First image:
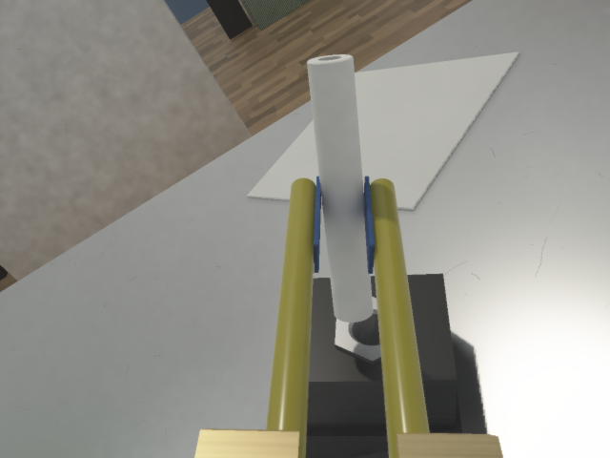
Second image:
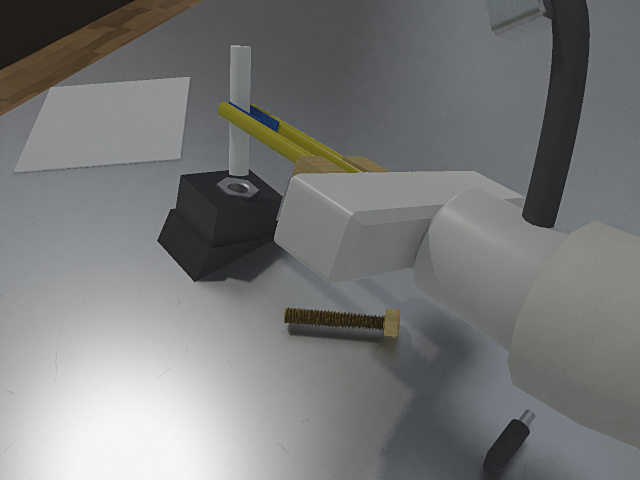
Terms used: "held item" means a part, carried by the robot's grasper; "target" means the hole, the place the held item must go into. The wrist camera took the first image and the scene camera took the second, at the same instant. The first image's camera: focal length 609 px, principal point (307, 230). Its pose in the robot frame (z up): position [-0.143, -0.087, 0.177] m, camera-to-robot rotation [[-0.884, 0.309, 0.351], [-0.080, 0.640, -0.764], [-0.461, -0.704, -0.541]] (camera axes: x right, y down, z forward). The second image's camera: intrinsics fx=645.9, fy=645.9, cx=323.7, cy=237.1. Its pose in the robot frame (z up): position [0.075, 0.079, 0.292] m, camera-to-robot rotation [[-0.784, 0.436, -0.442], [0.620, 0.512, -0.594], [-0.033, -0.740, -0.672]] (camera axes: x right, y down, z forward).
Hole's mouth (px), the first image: (372, 327)
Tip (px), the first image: (353, 311)
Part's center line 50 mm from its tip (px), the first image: (339, 158)
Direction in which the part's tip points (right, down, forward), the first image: [0.11, 0.91, 0.40]
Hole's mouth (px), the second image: (238, 186)
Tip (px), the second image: (238, 173)
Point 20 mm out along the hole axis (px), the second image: (243, 159)
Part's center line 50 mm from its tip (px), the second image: (240, 93)
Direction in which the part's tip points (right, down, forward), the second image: [-0.06, 0.95, 0.31]
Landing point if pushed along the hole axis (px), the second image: (235, 190)
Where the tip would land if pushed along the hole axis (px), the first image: (356, 337)
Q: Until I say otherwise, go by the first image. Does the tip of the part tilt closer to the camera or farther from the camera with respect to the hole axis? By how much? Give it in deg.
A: Closer, 16°
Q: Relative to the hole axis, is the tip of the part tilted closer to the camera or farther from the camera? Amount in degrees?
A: Closer, 16°
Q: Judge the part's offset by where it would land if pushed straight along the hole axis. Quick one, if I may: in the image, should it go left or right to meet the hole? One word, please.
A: right
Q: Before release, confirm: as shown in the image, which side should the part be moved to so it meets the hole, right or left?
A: Right
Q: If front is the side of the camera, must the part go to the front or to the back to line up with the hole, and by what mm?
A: To the back, 3.9 mm.
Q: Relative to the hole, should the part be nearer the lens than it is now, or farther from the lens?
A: Farther
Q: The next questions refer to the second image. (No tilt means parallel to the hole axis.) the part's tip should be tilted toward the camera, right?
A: no
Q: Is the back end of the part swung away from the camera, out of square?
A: Yes
